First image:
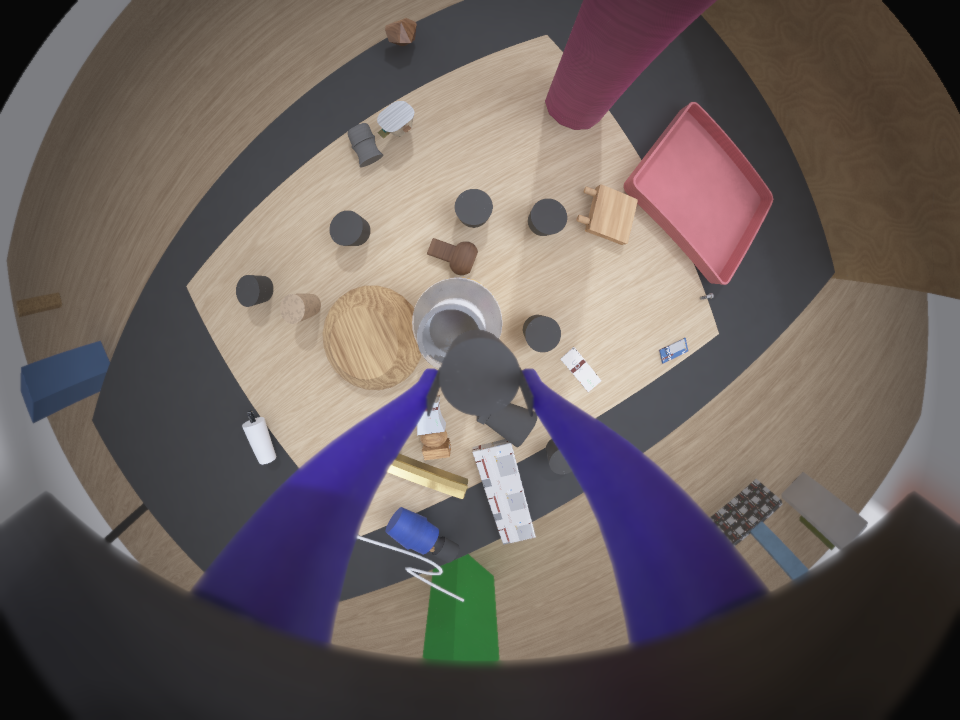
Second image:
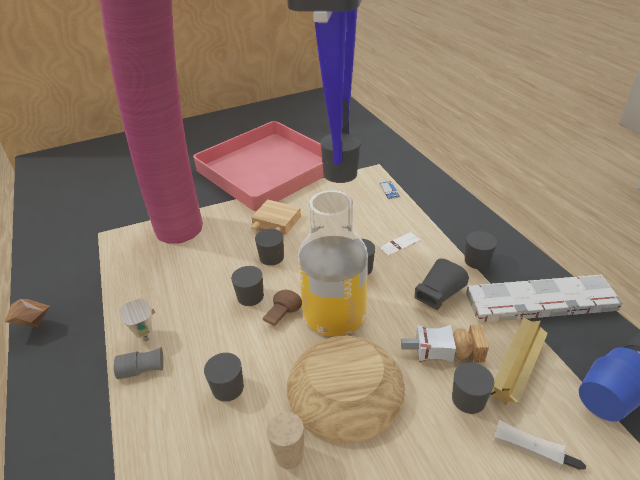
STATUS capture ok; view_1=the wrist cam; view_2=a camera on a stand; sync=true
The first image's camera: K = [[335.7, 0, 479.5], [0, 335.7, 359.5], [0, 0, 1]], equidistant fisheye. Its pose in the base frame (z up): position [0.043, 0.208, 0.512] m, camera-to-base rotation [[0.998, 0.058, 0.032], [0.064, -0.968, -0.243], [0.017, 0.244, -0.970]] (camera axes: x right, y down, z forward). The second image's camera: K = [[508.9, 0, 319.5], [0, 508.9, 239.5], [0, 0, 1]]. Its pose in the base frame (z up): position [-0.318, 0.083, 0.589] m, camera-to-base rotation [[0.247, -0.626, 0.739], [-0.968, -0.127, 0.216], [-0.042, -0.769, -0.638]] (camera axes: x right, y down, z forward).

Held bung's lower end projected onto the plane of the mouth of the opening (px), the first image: [476, 349]
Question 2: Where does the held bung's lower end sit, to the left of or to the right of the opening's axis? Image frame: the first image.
Right
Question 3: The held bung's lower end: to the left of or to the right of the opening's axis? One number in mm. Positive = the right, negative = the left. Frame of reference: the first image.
14
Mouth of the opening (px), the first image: [451, 338]
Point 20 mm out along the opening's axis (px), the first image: [448, 345]
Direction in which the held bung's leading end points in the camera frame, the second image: [0.02, 0.79, 0.61]
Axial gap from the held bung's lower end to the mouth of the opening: 21 mm
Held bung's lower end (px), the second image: [340, 174]
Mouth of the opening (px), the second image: [330, 202]
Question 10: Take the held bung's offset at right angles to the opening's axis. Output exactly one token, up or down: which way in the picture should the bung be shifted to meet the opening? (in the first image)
up
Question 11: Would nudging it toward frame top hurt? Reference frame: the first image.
No
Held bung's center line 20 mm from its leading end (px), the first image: [478, 370]
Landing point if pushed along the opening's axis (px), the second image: [340, 193]
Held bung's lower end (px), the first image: [476, 358]
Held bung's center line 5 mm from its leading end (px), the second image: [340, 169]
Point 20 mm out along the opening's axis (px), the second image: [330, 182]
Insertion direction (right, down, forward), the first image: [-0.02, -0.24, 0.97]
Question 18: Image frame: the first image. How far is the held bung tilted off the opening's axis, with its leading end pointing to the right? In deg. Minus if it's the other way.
-2.3
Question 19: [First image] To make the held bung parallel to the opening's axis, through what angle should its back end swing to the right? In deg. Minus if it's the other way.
-2.3
